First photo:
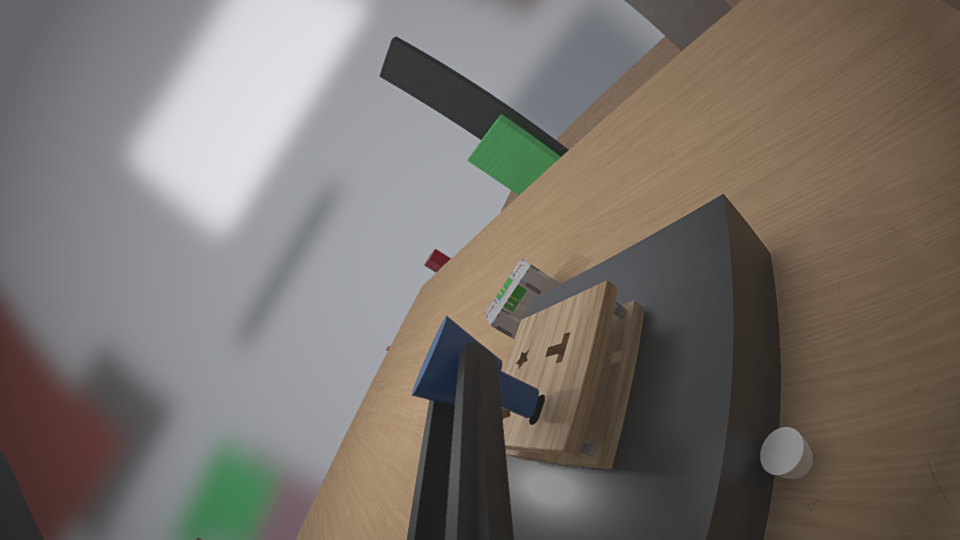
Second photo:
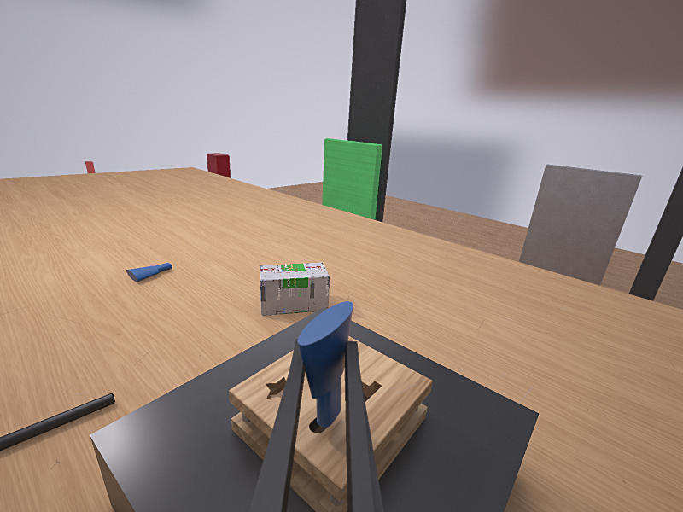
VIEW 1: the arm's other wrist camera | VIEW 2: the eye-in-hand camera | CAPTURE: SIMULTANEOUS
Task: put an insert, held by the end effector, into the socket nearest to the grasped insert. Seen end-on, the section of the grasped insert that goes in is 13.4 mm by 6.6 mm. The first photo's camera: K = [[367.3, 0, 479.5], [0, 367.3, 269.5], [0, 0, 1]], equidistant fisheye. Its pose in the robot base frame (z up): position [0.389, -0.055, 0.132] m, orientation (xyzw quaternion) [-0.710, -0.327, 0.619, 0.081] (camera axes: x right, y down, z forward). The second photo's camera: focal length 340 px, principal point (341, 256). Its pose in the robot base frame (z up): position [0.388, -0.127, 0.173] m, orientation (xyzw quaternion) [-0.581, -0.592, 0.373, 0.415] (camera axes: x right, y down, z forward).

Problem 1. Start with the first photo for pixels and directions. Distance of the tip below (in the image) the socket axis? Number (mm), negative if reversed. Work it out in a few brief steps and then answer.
Tip at (532, 403), socket at (537, 409)
Gap along the axis ≈ 4.6 mm
Pushed straight in, it lands at (541, 407)
Its miss has a component of 3.4 px toward the top of the picture
Scale that way ≈ 2.48 px/mm
Offset = 3.4 / 2.48 = 1.4 mm
Answer: -1.4
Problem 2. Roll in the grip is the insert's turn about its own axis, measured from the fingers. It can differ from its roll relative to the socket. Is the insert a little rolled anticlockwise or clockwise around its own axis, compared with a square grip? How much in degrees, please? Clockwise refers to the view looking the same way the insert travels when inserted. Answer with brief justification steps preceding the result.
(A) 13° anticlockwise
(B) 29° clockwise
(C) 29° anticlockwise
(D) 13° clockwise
Across its tip, its midline runs from (529, 417) to (535, 389)
Square in the fingers, that would run from (534, 414) to (531, 393)
So it's rolled about 29° clockwise
Answer: B
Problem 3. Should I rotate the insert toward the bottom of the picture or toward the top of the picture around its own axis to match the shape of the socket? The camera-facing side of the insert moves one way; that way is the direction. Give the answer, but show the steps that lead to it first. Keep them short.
Across its tip, its midline runs from (529, 417) to (535, 389)
Matched to the socket, that would run from (527, 418) to (537, 389)
So it's rolled about 11° toward the top of the picture
Answer: down
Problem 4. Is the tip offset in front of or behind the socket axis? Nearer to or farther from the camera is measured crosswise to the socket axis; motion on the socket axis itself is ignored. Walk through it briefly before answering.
The first photo: tip at (532, 403), socket at (537, 409)
The second photo: tip at (329, 415), socket at (322, 421)
Let g be the gap along the axis, d the offset away from the first photo's camera, and s the offset downward in the first photo
s ≈ -1.4 mm
In the first photo it looks 2.7 mm out along the axis: 0.85 g + 0.52 d = 2.7
In the second photo it looks 2.5 mm across the axis (right is positive): -0.55 d - 0.83 s = 2.5
Solving: g = 4.7 mm, d = -2.4 mm
Answer: in front
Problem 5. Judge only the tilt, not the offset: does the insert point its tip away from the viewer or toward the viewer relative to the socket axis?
toward
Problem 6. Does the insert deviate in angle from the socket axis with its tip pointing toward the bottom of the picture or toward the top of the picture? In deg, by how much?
up, 1°
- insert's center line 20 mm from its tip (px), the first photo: (489, 383)
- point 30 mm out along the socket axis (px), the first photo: (475, 378)
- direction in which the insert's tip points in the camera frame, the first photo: [0.85, 0.49, 0.16]
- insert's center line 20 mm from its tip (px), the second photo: (328, 376)
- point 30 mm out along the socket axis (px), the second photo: (325, 364)
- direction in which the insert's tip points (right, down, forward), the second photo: [0.00, 0.94, 0.34]
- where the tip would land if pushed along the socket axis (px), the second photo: (328, 424)
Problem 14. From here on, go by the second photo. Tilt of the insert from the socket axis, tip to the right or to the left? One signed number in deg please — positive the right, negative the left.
3
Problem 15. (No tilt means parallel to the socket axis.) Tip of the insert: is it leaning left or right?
Right.
